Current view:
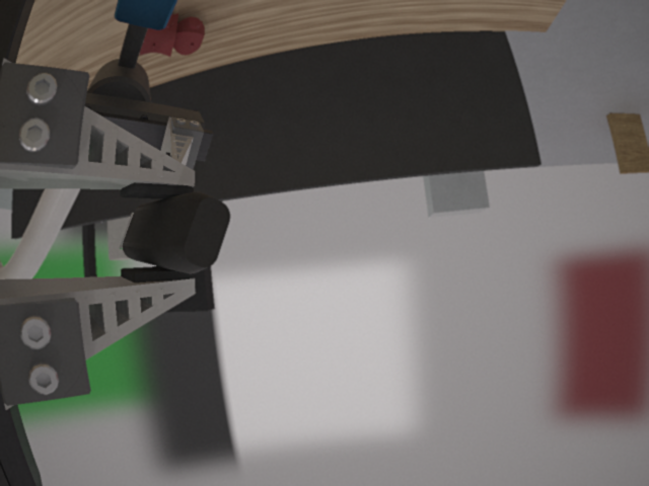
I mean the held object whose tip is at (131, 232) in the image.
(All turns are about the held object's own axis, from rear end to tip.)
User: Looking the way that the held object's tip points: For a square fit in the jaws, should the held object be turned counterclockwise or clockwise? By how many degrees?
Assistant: Counterclockwise, 22°
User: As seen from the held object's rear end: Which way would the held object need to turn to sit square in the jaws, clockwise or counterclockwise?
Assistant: Counterclockwise
